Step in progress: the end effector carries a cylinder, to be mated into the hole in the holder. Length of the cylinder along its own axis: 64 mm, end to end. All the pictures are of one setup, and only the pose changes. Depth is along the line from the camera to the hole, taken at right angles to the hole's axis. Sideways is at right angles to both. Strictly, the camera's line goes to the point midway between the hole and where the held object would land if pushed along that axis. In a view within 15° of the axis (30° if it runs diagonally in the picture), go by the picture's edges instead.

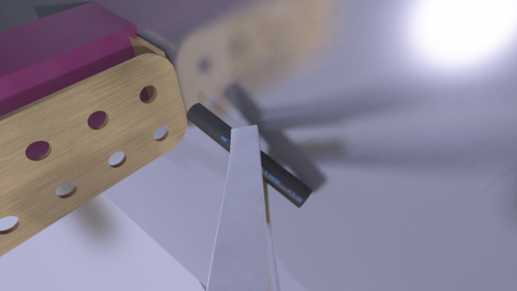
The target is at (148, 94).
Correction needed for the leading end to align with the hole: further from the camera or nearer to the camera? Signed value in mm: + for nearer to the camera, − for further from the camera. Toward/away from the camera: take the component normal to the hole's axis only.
+2
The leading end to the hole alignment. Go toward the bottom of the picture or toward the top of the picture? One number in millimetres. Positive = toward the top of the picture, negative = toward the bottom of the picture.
-6
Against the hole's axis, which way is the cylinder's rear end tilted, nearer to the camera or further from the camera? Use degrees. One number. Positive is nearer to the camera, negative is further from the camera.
-16
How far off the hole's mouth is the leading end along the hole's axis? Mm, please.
28 mm

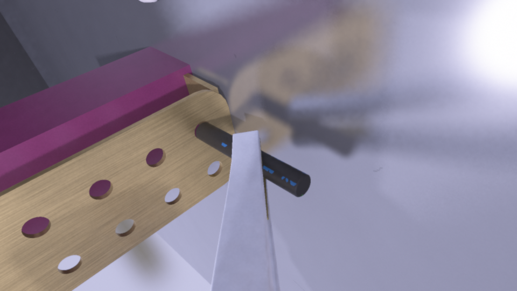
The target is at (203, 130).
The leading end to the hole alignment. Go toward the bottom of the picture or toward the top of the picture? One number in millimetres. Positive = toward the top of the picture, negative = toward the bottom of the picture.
0
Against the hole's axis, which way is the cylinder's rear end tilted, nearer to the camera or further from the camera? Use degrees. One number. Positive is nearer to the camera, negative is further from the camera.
-1
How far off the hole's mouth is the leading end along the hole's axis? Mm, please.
0 mm

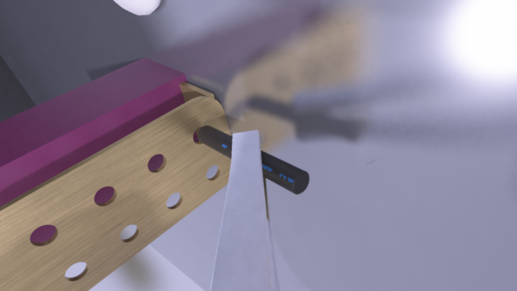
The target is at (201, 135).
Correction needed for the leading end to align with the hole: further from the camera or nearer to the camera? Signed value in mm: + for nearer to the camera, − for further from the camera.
-2
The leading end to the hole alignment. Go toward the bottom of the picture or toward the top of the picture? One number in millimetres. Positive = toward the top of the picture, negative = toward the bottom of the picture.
-2
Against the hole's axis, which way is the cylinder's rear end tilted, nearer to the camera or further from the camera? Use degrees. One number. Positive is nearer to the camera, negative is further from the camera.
+4
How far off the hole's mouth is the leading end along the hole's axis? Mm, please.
5 mm

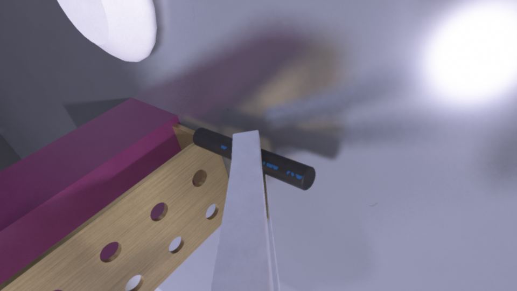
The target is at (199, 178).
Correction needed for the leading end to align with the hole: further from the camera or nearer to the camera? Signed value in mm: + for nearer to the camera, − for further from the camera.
-13
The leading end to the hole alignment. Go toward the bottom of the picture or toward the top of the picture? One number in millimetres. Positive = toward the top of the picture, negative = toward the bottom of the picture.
-19
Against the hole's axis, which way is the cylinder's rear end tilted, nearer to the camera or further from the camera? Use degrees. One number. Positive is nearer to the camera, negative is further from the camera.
+2
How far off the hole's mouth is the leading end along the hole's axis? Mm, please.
0 mm

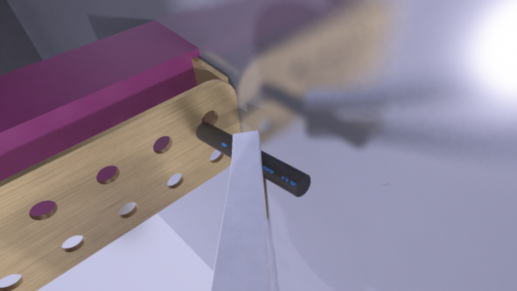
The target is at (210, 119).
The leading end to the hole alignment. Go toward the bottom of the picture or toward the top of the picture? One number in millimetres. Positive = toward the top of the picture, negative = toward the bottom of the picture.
+6
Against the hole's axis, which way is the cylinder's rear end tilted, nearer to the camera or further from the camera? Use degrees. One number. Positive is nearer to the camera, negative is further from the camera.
+7
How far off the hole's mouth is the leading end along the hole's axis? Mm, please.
1 mm

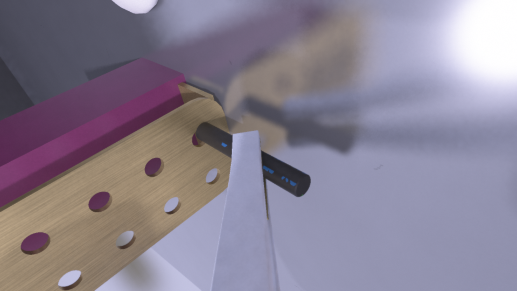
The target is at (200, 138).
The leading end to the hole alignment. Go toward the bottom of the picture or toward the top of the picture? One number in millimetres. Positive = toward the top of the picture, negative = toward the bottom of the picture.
-4
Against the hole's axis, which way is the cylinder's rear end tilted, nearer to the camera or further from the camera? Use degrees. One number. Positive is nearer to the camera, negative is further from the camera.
0
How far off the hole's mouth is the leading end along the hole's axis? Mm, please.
0 mm

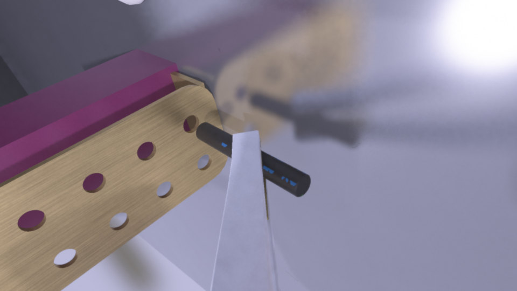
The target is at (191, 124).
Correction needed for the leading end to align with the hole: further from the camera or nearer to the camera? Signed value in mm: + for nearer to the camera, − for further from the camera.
0
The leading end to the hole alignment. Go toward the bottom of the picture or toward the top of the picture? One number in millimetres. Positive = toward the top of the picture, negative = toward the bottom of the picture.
0
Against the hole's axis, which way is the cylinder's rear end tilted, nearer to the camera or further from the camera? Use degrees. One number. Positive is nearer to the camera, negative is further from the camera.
0
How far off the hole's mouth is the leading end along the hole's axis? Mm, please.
11 mm

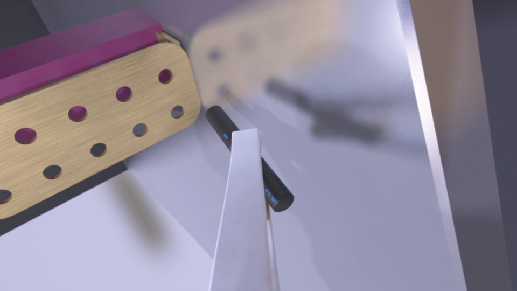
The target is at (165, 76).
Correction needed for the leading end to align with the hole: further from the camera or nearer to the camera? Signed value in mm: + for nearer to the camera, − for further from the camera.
-1
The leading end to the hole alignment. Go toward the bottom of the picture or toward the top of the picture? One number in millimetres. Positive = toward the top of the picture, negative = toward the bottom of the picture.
-1
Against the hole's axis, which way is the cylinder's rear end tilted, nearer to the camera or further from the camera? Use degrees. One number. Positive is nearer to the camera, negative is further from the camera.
0
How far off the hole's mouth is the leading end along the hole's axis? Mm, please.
56 mm
